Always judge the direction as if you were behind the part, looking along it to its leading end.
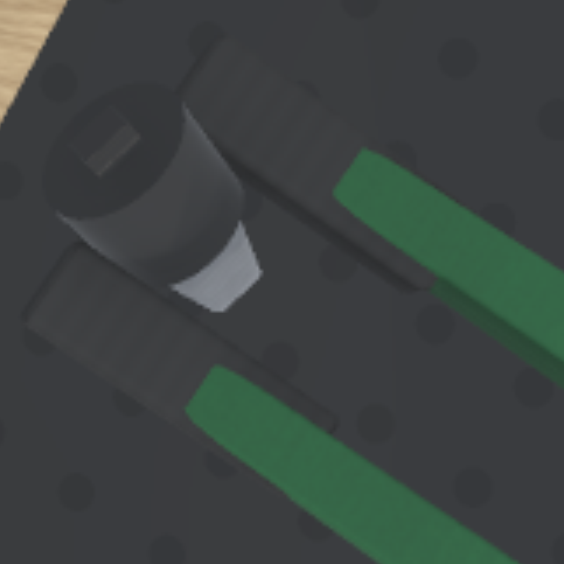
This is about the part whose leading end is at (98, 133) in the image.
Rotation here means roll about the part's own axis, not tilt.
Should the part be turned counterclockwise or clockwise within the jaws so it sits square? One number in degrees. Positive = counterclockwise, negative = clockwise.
-13
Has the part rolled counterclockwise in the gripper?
Yes
